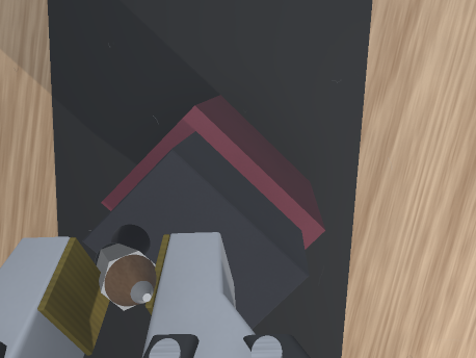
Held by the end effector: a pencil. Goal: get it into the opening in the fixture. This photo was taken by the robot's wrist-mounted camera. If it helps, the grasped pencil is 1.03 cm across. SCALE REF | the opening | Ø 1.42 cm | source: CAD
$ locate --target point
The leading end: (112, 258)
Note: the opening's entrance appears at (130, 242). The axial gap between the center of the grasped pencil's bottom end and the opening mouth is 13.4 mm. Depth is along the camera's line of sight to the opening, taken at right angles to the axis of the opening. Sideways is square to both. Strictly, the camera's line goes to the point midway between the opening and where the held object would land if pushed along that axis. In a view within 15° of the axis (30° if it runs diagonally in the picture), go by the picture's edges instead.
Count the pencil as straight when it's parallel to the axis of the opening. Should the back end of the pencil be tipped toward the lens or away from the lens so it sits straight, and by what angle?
Away from the lens, 33°
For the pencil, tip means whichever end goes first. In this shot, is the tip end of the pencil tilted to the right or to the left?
It's tilted to the left.
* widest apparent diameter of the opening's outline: 39 px
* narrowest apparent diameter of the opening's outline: 35 px
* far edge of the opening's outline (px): (119, 256)
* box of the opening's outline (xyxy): [111, 224, 150, 260]
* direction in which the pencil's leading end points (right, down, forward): [-0.44, 0.21, 0.87]
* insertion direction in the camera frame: [-0.04, -0.17, 0.99]
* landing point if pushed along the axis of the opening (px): (127, 241)
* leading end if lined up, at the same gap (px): (116, 259)
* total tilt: 33°
